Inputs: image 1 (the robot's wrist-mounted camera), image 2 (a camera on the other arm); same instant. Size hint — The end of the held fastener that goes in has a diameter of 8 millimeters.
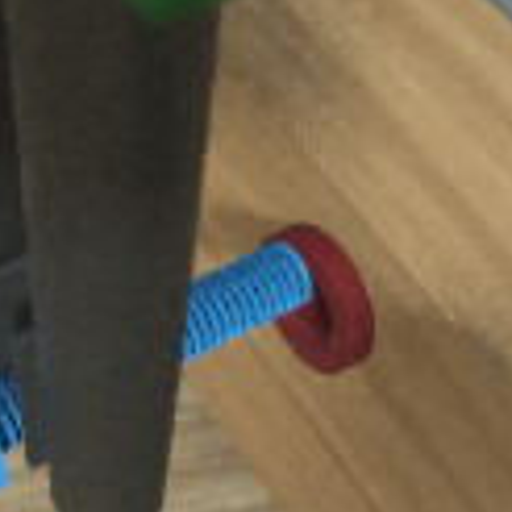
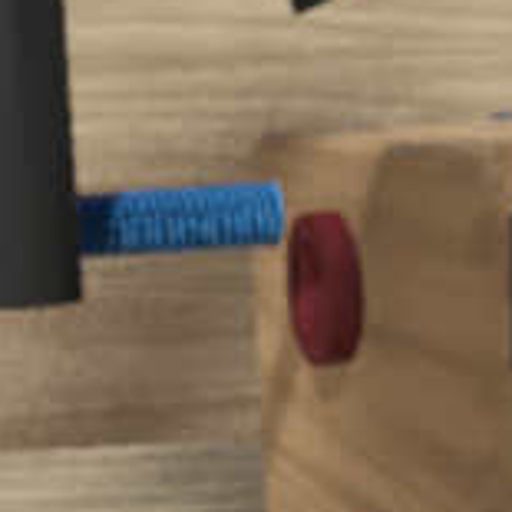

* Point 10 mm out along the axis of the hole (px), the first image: (233, 339)
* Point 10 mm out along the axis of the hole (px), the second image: (225, 297)
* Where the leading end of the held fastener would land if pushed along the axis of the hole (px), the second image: (304, 211)
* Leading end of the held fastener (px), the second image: (275, 213)

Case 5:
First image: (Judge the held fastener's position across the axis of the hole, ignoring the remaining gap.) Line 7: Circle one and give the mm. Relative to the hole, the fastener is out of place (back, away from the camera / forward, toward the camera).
Forward, toward the camera, 8 mm

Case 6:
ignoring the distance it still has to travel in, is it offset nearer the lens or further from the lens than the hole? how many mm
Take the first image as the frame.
nearer the lens, 8 mm
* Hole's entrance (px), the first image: (301, 305)
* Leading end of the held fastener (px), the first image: (290, 272)
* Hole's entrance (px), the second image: (307, 289)
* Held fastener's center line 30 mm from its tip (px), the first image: (53, 387)
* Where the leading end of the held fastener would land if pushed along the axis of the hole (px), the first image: (316, 259)
